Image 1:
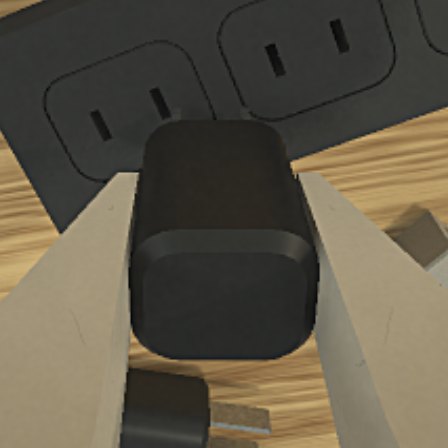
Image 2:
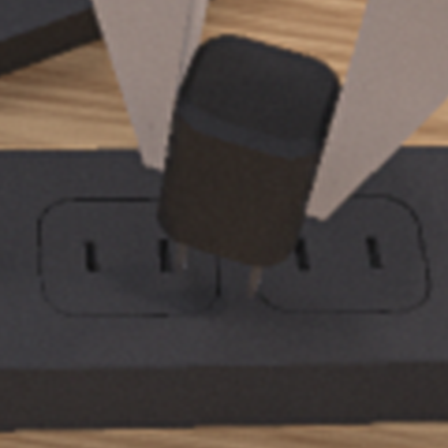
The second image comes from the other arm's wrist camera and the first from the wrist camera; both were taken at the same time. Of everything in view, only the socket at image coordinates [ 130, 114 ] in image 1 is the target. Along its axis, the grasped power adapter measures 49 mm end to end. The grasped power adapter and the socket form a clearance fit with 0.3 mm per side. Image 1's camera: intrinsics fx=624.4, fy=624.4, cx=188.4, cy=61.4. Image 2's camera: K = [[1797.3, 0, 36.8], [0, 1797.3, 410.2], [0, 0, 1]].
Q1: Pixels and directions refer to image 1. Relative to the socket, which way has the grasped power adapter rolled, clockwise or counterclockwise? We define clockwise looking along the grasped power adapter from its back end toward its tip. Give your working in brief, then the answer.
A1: Across its tip, its midline runs from x=173, y=121 to x=247, y=121
Matched to the socket, that would run from x=176, y=134 to x=245, y=109
So it's rolled about 22° clockwise
Answer: clockwise
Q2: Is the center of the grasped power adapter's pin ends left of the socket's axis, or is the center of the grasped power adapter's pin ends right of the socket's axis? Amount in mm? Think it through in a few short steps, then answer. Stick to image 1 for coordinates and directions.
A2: Tip at x=210, y=121, socket at x=130, y=114
Gap along the axis ≈ 3.2 mm
Pushed straight in, it lands at x=210, y=114
Its miss has a component of 79.4 px right
Scale that way ≈ 5.11 px/mm
Offset = 79.4 / 5.11 = 15.5 mm
Answer: right, 15.5 mm
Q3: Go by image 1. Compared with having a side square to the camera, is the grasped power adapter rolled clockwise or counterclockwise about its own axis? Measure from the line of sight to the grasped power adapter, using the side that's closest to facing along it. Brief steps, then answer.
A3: Across its tip, its midline runs from x=173, y=121 to x=247, y=121
Square to the camera, that would run from x=173, y=124 to x=247, y=119
So it's rolled about 4° clockwise
Answer: clockwise
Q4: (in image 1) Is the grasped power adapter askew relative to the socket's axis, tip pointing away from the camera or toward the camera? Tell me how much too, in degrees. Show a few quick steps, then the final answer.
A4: Tip at x=210, y=121
30 mm back along its center line: x=217, y=215
If it were straight, that would be at x=217, y=212
The difference has a component of 2.5 px away from the camera
At about 5.83 px/mm, that's 2.5 / 5.83 = 0.4 mm
Its back end leans asin(0.4 / 30) = 1° that way, so its tip points toward the camera
Answer: toward, 1°
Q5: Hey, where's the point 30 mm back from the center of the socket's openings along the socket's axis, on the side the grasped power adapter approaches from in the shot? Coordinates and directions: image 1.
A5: x=113, y=200
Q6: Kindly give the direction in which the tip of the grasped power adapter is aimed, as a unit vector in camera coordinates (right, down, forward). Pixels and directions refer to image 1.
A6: [0.00, -0.36, 0.93]
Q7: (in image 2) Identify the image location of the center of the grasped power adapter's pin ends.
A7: x=217, y=273
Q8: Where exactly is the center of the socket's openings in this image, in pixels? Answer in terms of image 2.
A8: x=128, y=256
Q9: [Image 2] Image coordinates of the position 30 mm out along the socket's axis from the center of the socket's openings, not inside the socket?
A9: x=146, y=146
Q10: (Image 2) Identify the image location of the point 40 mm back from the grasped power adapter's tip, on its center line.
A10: x=253, y=124
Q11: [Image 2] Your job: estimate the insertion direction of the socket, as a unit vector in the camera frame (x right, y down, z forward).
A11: [-0.05, 0.50, 0.86]
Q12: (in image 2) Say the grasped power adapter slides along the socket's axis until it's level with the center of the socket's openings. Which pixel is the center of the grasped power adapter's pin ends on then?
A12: x=215, y=283
